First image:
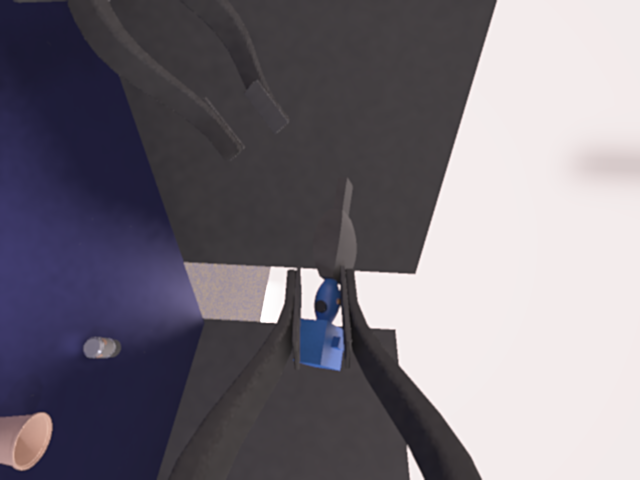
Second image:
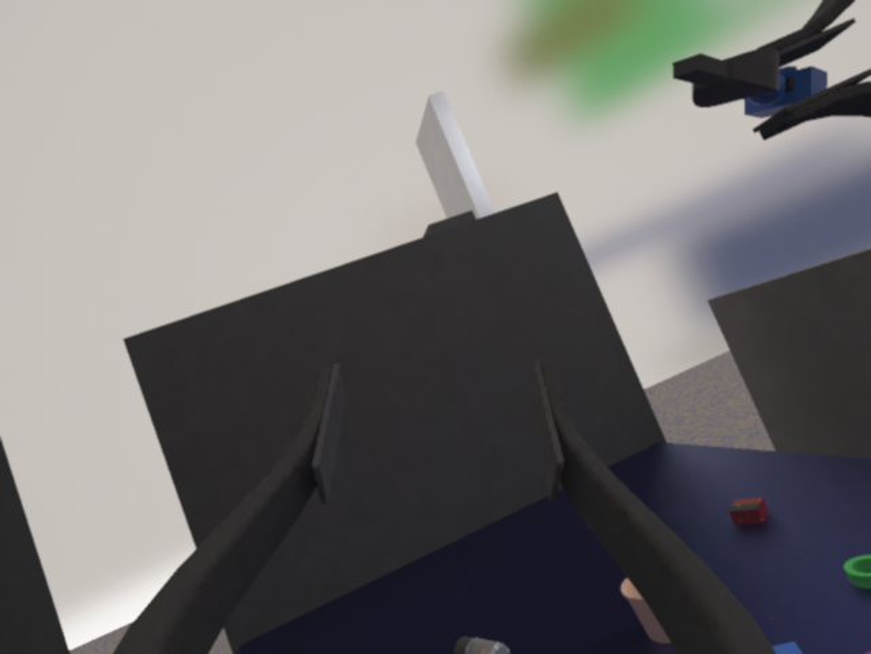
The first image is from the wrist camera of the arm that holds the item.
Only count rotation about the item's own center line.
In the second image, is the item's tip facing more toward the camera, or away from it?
Toward
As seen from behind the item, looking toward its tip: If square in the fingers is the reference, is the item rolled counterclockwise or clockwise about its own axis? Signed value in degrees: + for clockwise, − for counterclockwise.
-21
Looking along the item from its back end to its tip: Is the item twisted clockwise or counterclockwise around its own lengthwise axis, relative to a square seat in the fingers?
Counterclockwise
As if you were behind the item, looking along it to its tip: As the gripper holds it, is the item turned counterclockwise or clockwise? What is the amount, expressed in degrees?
Counterclockwise, 21°
